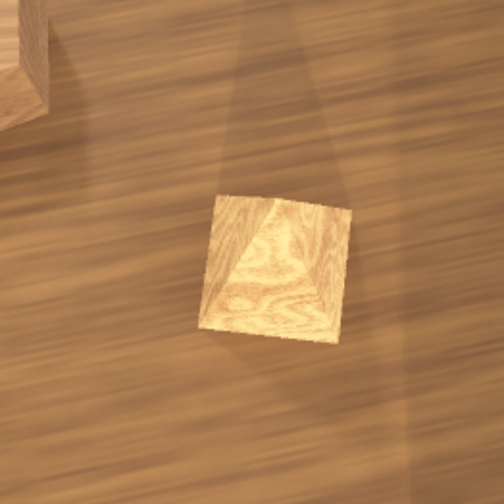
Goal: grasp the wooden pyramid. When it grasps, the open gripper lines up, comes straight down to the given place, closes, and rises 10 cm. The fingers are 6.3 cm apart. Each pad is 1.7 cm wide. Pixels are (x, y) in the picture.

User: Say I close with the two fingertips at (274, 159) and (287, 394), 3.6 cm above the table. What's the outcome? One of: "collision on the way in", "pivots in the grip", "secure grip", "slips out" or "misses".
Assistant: secure grip
